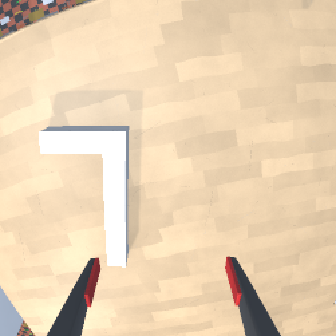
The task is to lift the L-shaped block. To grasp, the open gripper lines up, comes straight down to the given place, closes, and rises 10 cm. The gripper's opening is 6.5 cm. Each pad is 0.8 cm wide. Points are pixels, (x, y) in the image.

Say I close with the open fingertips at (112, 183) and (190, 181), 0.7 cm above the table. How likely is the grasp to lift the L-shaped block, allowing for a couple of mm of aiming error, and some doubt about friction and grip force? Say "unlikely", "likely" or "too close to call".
unlikely
